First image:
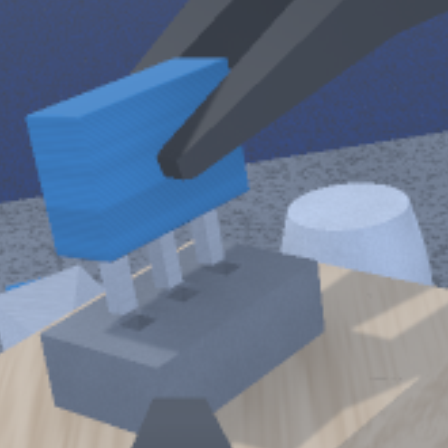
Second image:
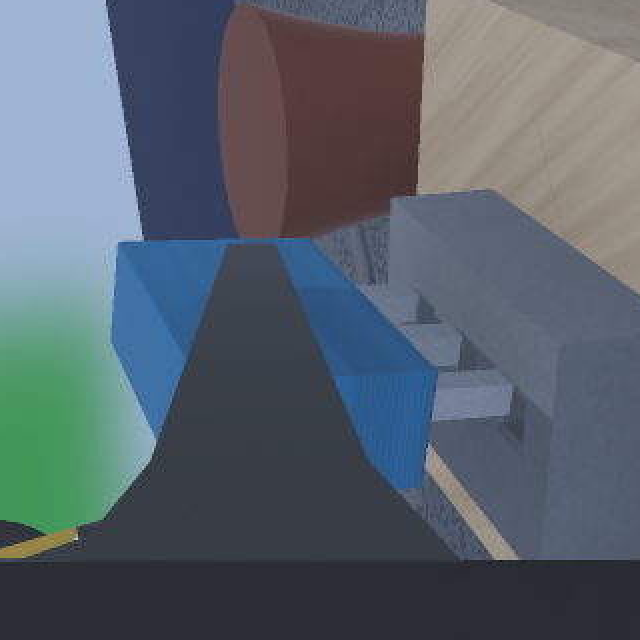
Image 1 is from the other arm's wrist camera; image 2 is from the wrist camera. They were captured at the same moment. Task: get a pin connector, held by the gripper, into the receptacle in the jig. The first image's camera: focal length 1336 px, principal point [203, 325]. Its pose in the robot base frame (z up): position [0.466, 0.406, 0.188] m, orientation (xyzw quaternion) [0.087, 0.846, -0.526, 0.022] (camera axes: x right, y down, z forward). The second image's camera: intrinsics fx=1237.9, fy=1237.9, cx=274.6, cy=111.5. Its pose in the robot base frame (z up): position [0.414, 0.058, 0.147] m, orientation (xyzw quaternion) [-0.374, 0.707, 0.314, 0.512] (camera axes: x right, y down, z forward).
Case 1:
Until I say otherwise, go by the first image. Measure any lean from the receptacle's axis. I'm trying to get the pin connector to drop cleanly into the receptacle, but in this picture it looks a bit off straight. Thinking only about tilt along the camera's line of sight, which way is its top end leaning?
Away from the camera
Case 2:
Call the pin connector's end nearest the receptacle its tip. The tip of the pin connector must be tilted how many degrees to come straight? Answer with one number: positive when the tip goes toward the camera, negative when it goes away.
-5.0°
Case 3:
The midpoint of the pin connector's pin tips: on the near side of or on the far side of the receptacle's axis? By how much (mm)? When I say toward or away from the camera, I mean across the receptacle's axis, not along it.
far side, 1.4 mm
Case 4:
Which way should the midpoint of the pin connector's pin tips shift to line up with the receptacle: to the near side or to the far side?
near side
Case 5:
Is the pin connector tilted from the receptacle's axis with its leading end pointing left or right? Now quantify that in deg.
right, 2.2 degrees
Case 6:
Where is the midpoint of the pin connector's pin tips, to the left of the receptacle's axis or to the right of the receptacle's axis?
left
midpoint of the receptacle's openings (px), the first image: [182, 291]
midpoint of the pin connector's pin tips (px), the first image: [168, 284]
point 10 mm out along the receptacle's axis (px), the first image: [174, 240]
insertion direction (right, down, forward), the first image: [0.13, 0.89, 0.45]
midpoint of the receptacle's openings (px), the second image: [462, 364]
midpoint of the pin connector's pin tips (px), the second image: [452, 343]
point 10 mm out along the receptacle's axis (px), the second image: [382, 375]
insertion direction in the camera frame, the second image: [0.96, -0.06, 0.28]
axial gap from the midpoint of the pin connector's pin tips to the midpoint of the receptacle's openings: 1.1 mm
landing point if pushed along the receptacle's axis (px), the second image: [461, 342]
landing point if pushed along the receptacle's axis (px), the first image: [169, 290]
